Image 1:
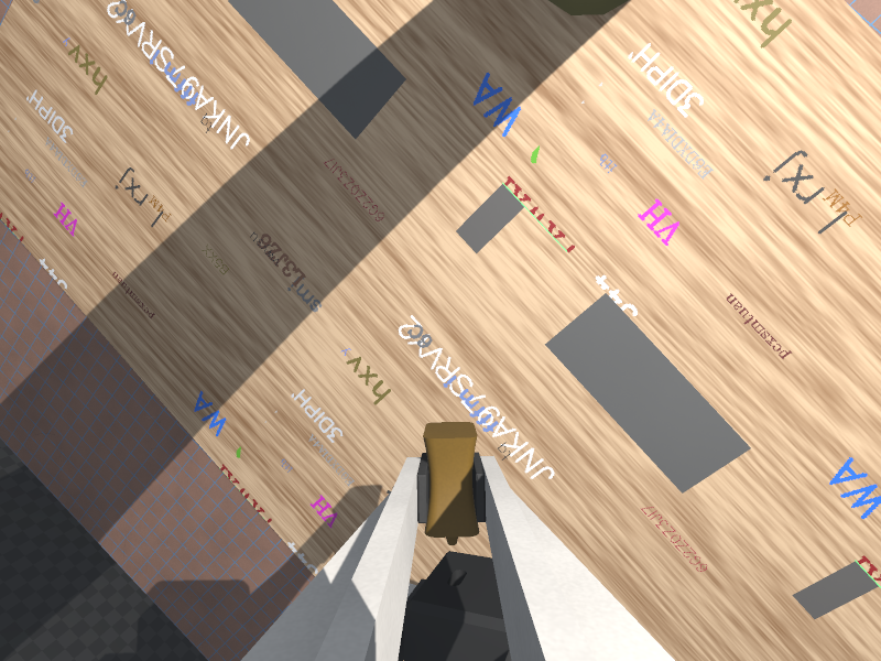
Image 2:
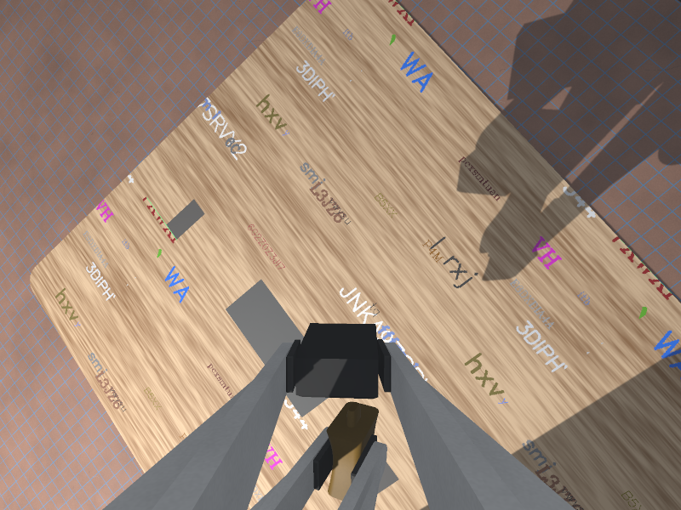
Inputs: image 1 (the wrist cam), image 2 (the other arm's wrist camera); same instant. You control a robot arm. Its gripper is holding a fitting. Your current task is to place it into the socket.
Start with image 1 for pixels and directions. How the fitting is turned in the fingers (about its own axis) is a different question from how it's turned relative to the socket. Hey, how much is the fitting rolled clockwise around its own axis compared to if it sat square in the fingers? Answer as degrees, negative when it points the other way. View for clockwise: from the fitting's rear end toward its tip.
0
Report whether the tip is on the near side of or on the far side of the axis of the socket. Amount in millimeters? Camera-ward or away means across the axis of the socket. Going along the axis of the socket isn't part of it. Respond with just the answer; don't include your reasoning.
near side, 2 mm
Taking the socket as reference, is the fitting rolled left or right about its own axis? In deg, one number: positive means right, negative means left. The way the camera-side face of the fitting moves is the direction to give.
21
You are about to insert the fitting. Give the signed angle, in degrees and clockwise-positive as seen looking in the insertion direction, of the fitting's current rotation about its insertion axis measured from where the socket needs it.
-21°
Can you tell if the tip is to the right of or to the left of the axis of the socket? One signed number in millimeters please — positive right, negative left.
-1
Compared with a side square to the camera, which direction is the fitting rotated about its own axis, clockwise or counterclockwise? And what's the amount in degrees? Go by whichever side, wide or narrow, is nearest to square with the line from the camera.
0 degrees
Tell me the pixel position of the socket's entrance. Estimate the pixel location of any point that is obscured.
(457, 577)
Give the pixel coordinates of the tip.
(452, 540)
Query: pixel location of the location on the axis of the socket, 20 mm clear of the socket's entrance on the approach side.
(455, 510)
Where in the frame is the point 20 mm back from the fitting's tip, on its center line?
(450, 472)
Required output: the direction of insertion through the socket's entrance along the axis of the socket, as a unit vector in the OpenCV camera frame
[0.02, 1.00, -0.03]
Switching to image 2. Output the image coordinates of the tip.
(353, 406)
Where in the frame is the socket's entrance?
(352, 376)
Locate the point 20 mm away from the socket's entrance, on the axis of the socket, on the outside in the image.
(352, 421)
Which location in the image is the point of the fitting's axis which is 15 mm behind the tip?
(353, 440)
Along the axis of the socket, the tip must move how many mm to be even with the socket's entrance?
12 mm
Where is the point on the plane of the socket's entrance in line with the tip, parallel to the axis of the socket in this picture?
(353, 379)
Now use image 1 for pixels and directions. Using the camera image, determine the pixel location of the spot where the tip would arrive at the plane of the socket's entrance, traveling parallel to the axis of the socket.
(452, 580)
